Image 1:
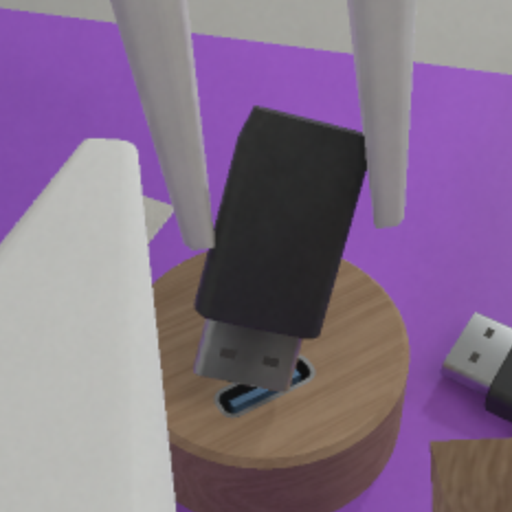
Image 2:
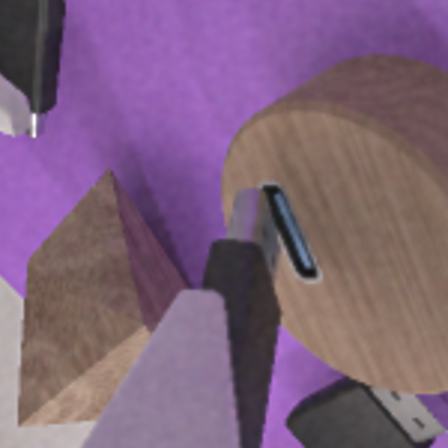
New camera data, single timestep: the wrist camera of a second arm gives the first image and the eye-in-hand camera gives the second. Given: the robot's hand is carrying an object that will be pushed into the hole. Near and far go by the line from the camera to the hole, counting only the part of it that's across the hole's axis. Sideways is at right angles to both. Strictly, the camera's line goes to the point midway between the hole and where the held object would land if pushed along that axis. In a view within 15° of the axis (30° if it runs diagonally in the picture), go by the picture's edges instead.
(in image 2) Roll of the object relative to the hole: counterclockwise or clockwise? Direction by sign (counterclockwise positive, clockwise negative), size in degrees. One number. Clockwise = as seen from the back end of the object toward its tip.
-27
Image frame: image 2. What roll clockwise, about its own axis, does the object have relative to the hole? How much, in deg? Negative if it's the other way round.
27
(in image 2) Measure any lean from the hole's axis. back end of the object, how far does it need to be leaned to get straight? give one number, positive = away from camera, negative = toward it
+6°
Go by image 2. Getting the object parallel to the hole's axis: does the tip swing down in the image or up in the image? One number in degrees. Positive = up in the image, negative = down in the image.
-33
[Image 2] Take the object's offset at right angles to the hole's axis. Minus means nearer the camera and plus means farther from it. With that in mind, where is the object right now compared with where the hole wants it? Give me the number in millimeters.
-2.2 mm
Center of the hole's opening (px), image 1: (265, 385)
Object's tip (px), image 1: (240, 379)
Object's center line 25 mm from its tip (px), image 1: (274, 255)
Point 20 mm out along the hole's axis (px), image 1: (265, 317)
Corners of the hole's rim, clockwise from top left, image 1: (214, 396), (299, 355), (314, 374), (229, 417)
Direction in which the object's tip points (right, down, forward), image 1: [-0.26, 0.96, 0.14]
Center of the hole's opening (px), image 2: (290, 232)
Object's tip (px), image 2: (259, 221)
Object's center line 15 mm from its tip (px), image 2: (245, 296)
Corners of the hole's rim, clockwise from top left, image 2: (258, 185), (280, 183), (321, 279), (299, 278)
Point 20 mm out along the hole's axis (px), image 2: (214, 294)
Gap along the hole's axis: 5.3 mm
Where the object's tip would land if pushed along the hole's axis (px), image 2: (278, 206)
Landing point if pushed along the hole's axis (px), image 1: (241, 396)
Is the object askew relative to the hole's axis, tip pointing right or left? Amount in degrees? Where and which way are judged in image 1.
15° left
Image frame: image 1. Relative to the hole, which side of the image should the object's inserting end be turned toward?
Right
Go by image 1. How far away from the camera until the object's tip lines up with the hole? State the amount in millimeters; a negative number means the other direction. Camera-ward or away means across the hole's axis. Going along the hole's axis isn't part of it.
2.6
